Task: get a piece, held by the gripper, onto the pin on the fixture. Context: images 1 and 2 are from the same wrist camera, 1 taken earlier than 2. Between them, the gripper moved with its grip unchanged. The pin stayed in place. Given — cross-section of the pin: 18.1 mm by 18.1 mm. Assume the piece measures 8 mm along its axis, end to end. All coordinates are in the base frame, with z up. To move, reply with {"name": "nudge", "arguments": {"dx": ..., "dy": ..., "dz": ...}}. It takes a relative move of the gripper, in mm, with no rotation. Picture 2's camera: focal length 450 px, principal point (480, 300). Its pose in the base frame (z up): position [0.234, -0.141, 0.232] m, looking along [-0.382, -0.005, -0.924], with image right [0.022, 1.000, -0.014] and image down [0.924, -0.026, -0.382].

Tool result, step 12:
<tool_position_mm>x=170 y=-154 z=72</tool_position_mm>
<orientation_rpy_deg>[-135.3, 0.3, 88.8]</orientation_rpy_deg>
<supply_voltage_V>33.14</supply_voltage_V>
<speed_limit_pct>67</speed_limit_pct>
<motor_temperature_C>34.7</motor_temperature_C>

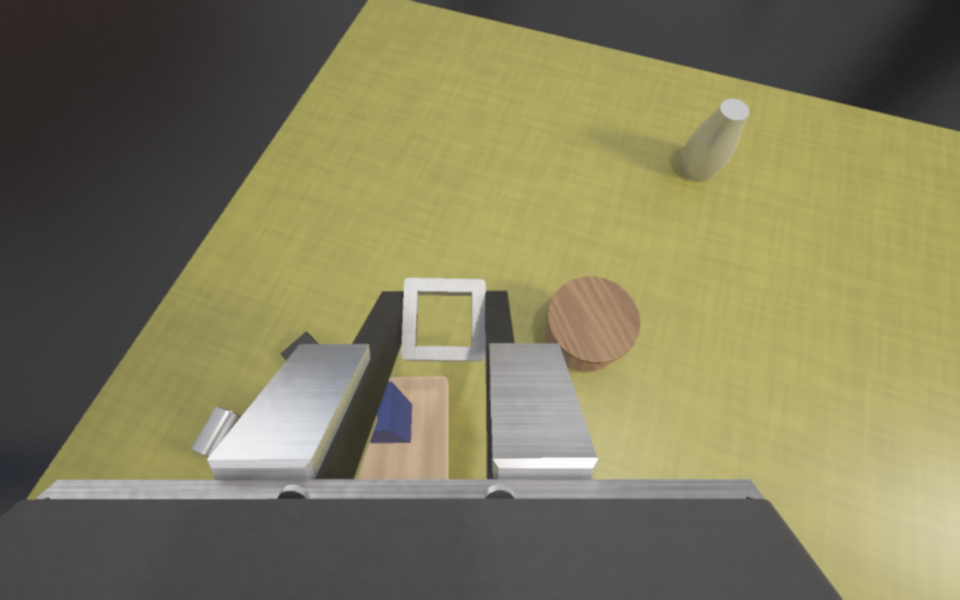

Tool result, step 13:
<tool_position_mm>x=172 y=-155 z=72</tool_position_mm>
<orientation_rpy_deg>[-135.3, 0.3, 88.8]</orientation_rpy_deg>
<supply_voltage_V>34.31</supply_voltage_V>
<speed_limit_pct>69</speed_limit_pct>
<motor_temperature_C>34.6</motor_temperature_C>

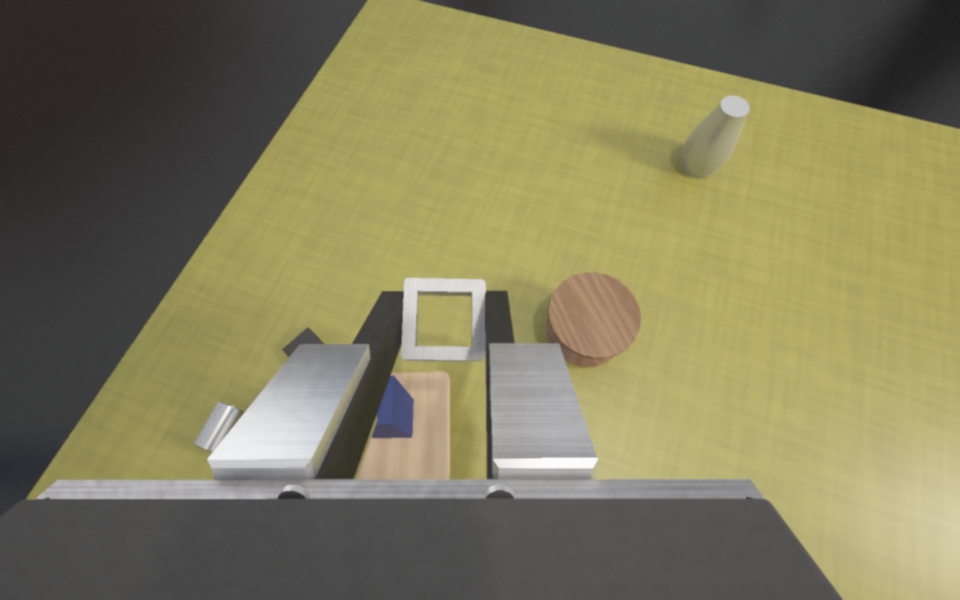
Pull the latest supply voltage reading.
34.31 V

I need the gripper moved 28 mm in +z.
{"name": "nudge", "arguments": {"dx": 0, "dy": 0, "dz": 28}}

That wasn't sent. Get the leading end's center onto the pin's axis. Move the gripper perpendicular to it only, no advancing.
{"name": "nudge", "arguments": {"dx": 27, "dy": -29, "dz": 0}}

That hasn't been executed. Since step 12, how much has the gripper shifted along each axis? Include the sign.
x=2 y=-1 z=0
